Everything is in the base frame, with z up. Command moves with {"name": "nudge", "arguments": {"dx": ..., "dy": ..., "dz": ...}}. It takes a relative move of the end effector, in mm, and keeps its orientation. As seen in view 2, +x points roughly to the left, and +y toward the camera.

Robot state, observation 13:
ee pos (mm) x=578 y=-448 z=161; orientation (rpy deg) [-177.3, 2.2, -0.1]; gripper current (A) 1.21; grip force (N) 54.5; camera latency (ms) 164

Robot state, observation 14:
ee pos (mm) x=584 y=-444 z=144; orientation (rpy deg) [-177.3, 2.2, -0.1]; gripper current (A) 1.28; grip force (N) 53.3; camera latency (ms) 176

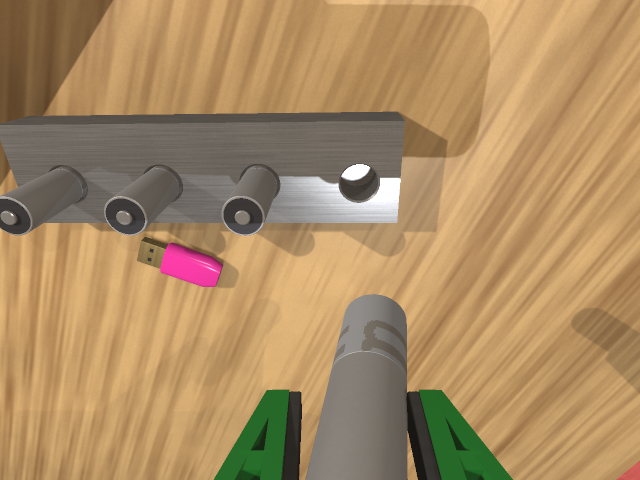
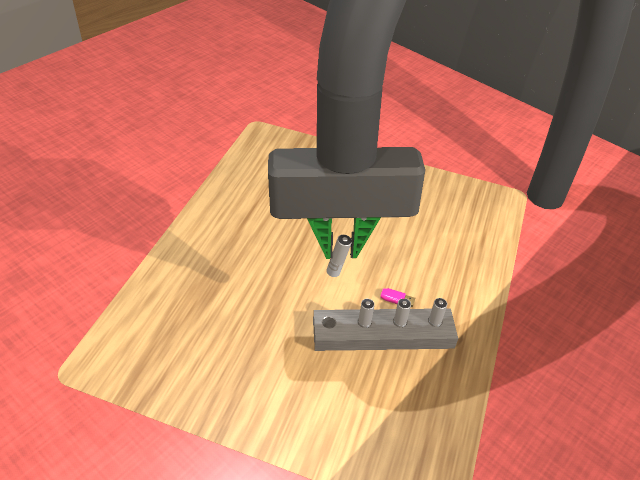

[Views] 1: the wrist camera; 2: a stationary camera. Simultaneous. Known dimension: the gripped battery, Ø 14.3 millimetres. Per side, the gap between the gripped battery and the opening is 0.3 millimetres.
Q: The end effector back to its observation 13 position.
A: {"name": "nudge", "arguments": {"dx": -6, "dy": -4, "dz": 17}}
